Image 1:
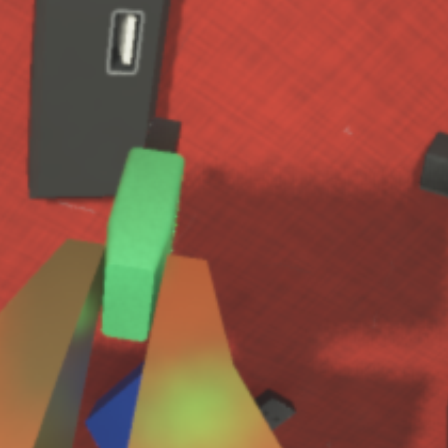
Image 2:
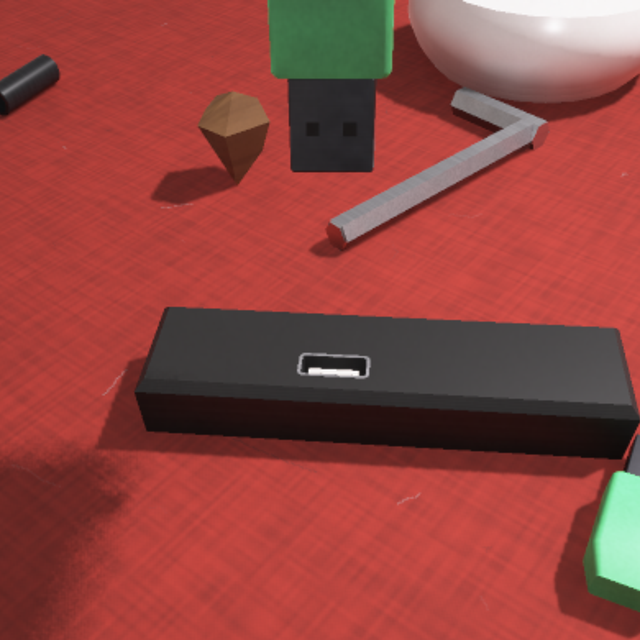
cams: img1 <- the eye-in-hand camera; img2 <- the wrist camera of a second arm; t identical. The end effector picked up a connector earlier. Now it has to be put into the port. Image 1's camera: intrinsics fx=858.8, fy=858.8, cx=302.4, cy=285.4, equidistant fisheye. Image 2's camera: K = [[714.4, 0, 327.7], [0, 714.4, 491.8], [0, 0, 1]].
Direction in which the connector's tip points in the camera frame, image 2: [0.01, 0.82, 0.58]
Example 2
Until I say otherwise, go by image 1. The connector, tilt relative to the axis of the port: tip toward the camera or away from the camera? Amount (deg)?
Away, 5 deg
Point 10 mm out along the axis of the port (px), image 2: (333, 324)
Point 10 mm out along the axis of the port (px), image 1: (131, 66)
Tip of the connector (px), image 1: (163, 151)
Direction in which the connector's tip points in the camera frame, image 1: [0.00, -0.66, 0.76]
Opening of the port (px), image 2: (333, 365)
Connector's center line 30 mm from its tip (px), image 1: (132, 278)
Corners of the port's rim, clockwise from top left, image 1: (115, 12), (141, 13), (134, 72), (109, 71)
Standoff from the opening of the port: 39 mm
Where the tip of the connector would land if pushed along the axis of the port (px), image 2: (334, 369)
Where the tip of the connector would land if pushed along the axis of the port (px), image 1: (130, 41)
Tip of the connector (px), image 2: (332, 169)
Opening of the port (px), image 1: (124, 42)
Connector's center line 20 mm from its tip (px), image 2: (332, 5)
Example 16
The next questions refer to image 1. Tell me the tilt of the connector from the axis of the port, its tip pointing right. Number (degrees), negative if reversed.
16
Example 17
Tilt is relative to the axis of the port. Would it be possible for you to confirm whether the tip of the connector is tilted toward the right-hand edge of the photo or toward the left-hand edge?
It is tilted toward the right-hand edge.
